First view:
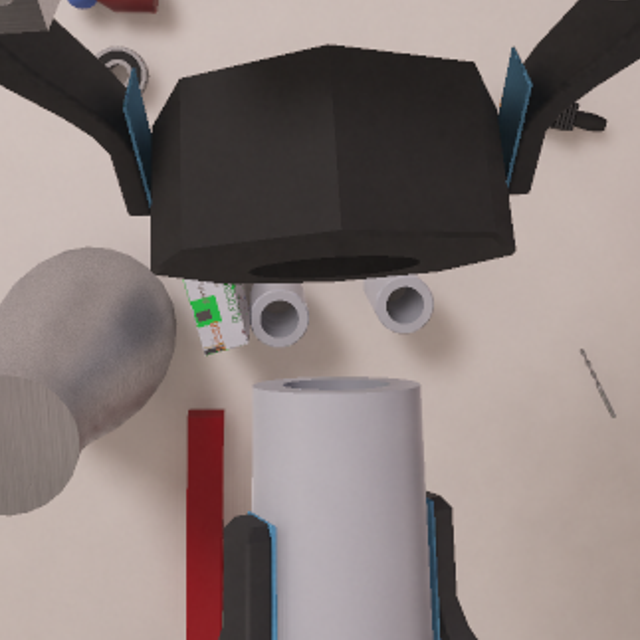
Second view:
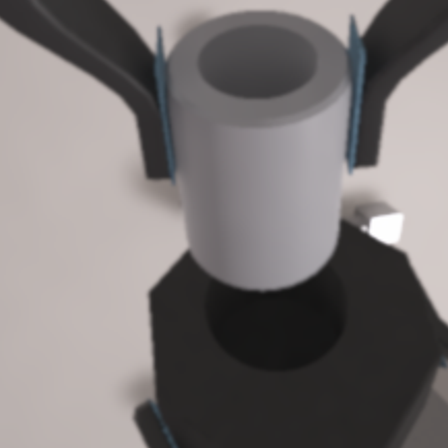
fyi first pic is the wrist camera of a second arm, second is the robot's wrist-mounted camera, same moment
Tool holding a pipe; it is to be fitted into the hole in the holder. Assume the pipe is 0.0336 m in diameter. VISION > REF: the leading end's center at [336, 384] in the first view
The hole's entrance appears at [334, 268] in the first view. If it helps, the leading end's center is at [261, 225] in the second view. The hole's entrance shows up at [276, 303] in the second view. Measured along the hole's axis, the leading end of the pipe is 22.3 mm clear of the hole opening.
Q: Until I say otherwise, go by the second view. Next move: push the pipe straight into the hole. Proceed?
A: No. Swing the pipe's rear end 3.9° towards the camera, pivoting on its leading end. Shift the pipe 3 mm right and 7 mm towards the camera. Then slide it straight in.
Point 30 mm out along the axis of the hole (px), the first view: [345, 428]
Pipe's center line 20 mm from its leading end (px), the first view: [338, 491]
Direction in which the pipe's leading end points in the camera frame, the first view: [-0.01, -0.98, 0.21]
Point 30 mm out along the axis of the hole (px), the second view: [275, 229]
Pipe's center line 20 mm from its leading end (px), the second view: [259, 162]
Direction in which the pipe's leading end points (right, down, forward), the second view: [0.04, 0.73, 0.68]
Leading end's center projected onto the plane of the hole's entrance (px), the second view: [263, 278]
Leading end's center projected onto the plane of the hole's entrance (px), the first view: [328, 272]
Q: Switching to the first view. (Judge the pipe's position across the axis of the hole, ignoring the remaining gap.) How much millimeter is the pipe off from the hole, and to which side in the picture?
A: 1 mm to the left
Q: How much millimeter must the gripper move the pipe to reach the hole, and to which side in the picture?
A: 1 mm to the right
